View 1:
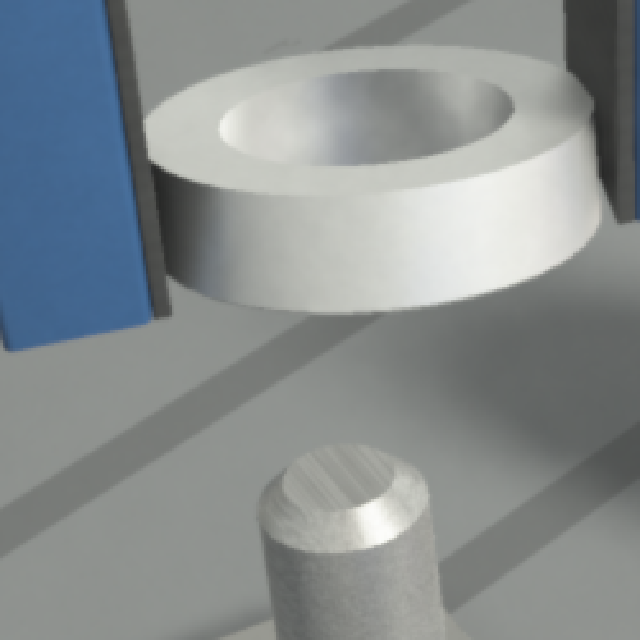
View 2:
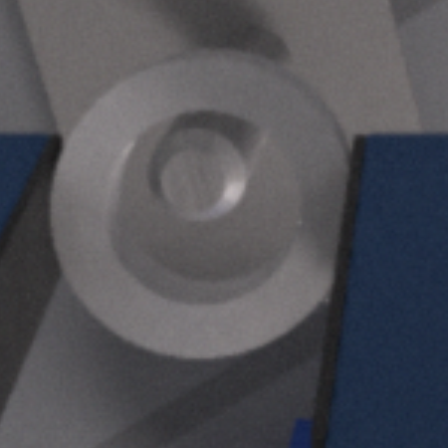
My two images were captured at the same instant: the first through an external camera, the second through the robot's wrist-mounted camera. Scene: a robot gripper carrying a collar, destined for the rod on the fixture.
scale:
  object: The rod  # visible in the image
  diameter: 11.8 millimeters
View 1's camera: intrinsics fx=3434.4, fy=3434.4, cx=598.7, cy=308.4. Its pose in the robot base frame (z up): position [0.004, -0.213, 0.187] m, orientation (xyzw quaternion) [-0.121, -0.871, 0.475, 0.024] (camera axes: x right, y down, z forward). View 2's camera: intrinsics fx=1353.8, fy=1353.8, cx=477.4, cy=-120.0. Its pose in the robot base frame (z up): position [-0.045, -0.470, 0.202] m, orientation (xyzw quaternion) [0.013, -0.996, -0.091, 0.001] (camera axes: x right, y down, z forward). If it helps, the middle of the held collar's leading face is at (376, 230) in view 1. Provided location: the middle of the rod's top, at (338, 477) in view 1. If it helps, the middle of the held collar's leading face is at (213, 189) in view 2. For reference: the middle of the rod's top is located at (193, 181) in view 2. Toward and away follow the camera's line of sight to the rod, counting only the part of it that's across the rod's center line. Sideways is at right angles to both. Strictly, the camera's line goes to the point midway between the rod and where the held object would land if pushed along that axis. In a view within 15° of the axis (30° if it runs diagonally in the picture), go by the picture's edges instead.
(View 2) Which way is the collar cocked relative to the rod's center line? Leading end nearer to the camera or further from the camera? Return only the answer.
Further
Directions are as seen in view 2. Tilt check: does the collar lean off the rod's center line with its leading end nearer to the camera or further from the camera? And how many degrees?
11 degrees further
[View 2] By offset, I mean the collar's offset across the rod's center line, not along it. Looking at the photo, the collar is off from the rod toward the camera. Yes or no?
Yes
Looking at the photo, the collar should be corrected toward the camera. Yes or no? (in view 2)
No
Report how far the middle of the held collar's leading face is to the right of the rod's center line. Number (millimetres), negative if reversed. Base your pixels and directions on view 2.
2.5
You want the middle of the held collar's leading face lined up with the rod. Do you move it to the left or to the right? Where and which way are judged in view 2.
Left
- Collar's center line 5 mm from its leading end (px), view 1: (370, 160)
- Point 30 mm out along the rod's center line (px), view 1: (284, 97)
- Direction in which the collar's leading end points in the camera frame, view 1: [0.06, 0.92, 0.38]
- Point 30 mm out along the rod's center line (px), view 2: (129, 304)
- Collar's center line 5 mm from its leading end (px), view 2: (207, 200)
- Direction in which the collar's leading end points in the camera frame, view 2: [-0.07, 0.00, 1.00]
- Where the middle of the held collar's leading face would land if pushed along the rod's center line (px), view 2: (238, 137)
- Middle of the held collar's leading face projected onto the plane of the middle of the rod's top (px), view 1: (400, 416)
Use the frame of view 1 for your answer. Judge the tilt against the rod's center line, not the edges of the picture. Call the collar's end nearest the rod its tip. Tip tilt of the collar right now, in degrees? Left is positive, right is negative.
+2°
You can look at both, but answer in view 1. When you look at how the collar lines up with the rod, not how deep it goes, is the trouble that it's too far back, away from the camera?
Yes
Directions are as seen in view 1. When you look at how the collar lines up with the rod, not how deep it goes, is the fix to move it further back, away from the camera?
No
